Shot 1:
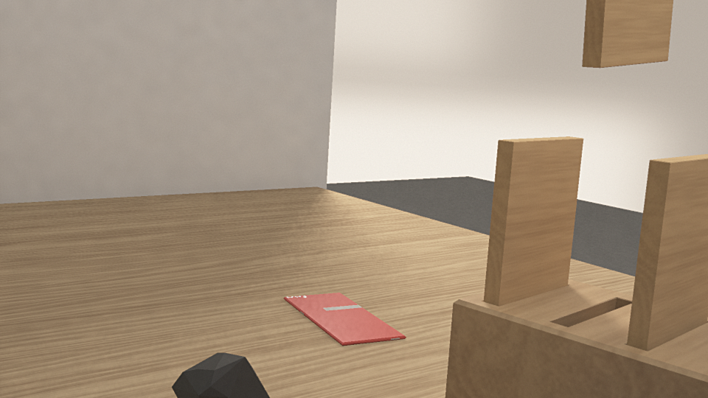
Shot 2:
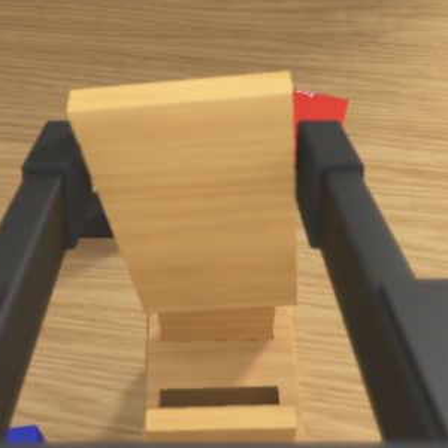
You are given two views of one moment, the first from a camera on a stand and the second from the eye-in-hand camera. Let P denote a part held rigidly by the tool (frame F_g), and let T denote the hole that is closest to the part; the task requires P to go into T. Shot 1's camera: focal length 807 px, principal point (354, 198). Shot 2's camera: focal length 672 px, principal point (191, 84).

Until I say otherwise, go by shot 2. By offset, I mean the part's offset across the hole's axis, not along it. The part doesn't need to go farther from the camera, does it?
Yes, it does.

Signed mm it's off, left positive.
-0.9 mm

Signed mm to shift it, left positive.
0.9 mm

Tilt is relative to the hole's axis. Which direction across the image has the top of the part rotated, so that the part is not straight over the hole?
Left

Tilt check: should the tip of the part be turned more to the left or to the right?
left
